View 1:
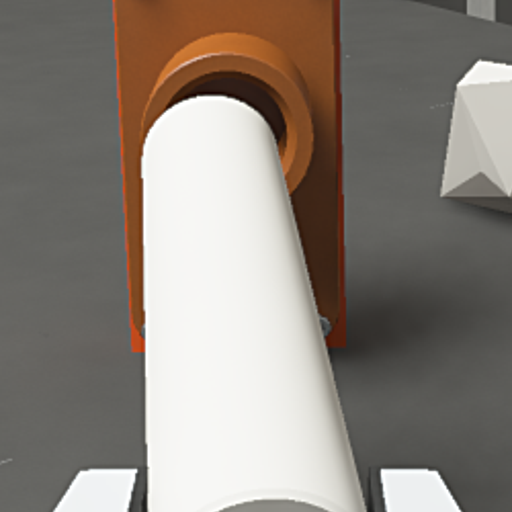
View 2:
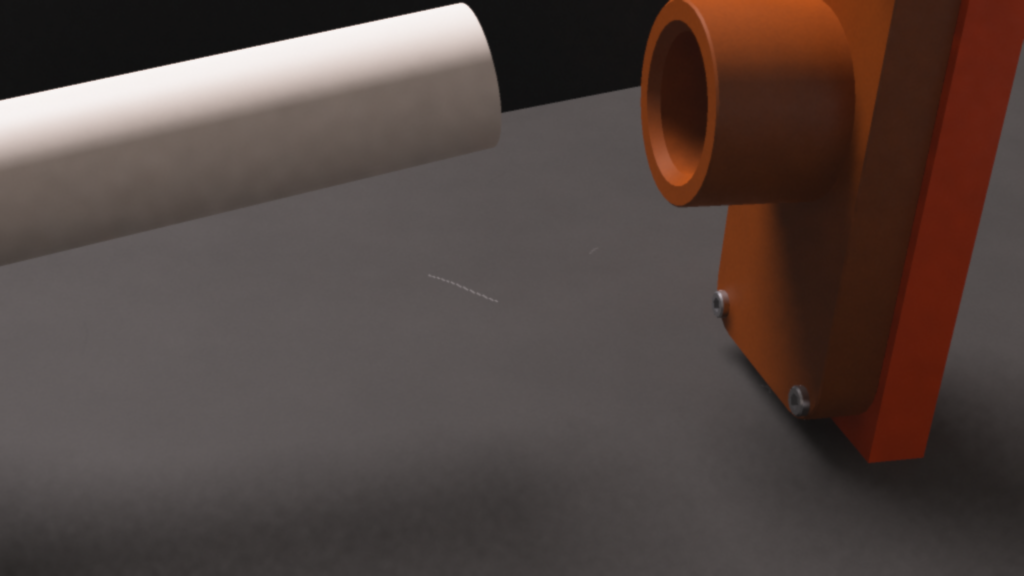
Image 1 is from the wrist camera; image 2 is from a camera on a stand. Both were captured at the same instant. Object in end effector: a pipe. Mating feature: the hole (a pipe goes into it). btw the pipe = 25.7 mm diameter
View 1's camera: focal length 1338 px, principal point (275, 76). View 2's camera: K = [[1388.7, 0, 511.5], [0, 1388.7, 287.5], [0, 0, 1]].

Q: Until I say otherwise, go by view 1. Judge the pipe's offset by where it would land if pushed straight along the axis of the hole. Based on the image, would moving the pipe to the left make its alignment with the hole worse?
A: Yes

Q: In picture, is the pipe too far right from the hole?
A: No

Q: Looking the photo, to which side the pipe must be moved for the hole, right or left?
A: Right

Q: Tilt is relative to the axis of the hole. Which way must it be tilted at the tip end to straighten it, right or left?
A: right

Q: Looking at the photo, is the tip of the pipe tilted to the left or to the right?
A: To the left.

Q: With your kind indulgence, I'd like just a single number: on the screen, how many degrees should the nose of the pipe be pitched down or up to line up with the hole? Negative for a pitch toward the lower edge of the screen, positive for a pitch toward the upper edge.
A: -10°

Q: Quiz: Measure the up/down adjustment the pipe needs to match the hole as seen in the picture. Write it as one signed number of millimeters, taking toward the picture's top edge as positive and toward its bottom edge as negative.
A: -5 mm
